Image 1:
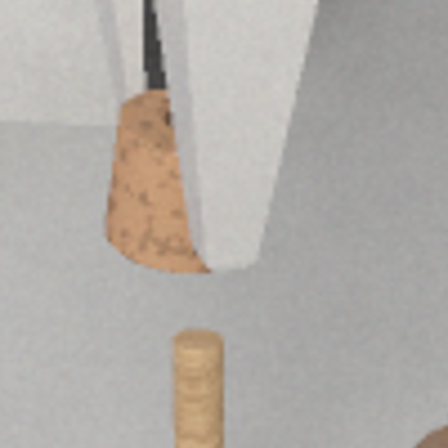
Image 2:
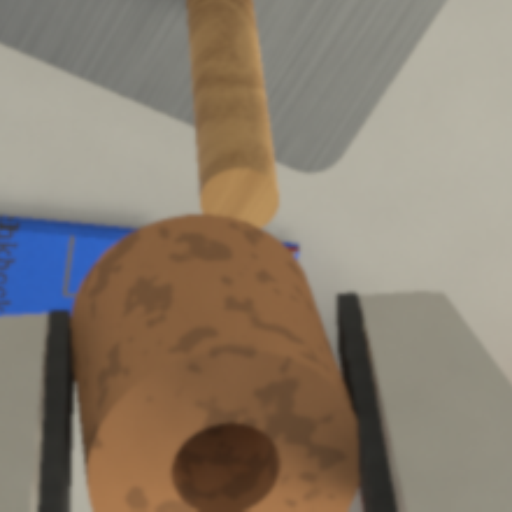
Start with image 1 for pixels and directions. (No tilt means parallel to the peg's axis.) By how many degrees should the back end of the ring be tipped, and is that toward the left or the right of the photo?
7°, toward the left.

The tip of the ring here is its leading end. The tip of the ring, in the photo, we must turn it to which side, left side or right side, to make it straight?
right

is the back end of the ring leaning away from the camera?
no

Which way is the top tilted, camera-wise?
Toward the camera.

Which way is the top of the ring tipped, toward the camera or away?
toward

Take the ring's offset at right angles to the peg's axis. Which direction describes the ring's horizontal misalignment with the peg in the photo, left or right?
Left

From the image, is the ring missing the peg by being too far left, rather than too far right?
Yes

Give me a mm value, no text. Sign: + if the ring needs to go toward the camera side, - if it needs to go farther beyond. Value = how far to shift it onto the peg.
4

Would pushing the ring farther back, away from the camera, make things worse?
Yes

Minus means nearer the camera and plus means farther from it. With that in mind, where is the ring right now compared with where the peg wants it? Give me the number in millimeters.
+4 mm
